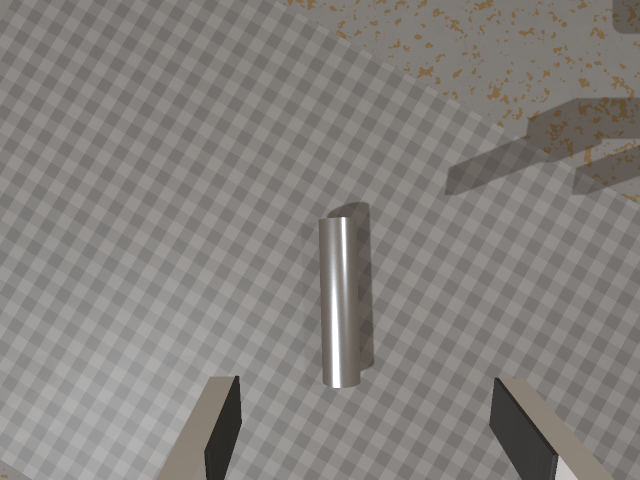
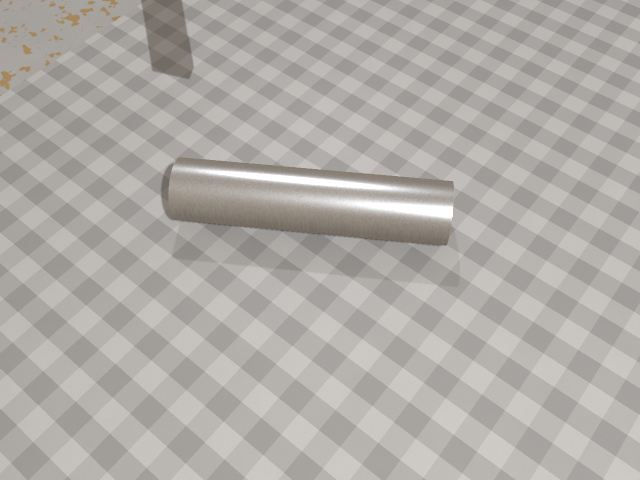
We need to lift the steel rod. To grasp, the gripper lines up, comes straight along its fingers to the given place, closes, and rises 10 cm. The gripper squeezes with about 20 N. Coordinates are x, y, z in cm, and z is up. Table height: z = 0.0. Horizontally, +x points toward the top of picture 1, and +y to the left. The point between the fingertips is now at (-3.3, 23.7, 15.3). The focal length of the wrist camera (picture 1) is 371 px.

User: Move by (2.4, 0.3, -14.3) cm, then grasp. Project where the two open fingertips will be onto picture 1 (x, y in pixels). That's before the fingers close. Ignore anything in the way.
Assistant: (287, 274) and (385, 275)

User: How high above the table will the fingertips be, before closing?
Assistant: 1.0 cm

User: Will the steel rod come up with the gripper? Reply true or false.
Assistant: true
